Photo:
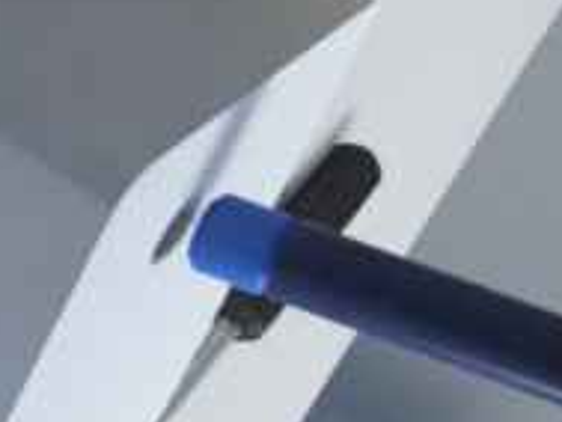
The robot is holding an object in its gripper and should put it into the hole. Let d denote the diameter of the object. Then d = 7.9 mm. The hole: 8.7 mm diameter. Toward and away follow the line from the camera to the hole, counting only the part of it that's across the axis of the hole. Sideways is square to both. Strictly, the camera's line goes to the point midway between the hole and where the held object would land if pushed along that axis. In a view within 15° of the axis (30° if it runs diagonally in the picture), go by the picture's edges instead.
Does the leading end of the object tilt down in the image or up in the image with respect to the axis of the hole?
down

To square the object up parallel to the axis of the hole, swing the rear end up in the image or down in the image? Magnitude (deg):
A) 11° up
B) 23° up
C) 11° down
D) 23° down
C

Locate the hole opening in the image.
(183, 221)

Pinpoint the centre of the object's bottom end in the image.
(202, 227)

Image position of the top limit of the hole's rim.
(211, 183)

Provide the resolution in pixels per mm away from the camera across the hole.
2.2

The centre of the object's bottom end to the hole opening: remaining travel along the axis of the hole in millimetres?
1.8 mm

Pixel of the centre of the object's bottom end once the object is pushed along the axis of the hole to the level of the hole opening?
(187, 218)
